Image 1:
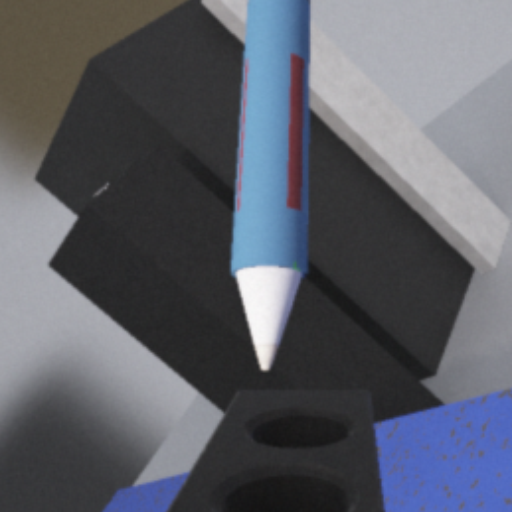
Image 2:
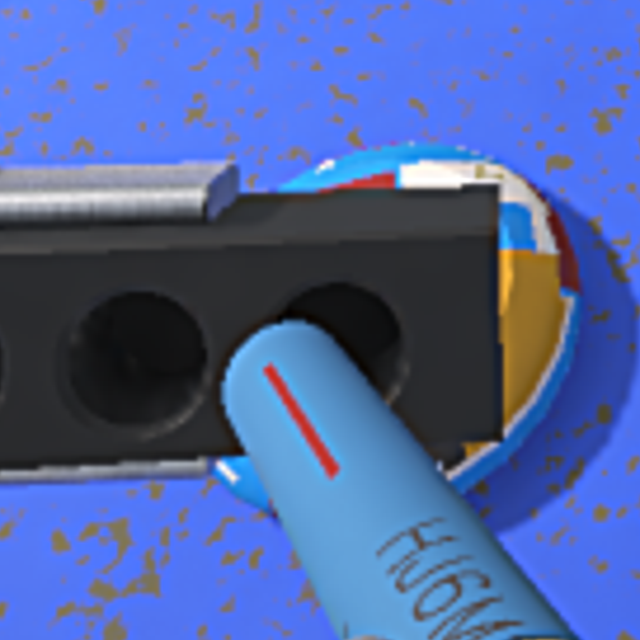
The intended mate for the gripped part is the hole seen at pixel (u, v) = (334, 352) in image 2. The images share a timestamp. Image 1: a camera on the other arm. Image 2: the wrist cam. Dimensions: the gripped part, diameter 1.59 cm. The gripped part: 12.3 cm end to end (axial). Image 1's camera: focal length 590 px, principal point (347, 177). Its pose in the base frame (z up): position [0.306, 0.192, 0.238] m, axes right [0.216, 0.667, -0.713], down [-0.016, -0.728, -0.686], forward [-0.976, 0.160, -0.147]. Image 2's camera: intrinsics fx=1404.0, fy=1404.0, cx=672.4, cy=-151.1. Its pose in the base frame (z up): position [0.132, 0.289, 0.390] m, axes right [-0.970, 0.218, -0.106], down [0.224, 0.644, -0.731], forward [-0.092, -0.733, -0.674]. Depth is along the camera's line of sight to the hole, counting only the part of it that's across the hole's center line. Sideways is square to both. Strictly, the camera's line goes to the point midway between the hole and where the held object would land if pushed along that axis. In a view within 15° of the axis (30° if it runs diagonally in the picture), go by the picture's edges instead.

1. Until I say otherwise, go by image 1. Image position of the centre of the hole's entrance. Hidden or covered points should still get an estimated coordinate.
(300, 425)

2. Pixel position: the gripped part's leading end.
(265, 369)

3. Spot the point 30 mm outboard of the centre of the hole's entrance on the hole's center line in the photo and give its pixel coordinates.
(301, 283)

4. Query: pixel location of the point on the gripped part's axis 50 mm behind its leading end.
(274, 142)

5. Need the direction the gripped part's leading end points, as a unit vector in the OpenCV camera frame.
[0.01, 0.93, -0.38]

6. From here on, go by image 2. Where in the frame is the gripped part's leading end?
(260, 344)

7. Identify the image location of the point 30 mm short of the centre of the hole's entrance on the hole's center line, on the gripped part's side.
(308, 424)

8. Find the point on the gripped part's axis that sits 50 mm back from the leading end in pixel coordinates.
(337, 463)

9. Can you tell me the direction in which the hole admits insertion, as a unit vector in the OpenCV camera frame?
[-0.12, 0.03, 0.99]

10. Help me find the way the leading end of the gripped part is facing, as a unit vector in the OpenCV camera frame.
[-0.44, 0.04, 0.90]

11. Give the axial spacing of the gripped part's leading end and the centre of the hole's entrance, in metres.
0.014 m

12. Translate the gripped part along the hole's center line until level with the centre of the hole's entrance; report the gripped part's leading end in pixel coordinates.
(275, 314)

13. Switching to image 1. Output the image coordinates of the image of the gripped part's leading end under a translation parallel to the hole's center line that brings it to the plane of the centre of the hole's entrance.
(265, 442)

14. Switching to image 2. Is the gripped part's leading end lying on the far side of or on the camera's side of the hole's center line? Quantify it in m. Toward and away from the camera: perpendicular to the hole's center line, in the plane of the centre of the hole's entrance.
Camera's side, 0.002 m

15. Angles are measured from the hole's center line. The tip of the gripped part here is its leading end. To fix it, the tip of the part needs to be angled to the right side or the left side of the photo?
It needs to be angled to the right side.

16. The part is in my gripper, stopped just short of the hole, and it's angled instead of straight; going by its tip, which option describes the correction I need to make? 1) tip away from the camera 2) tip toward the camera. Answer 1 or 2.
2
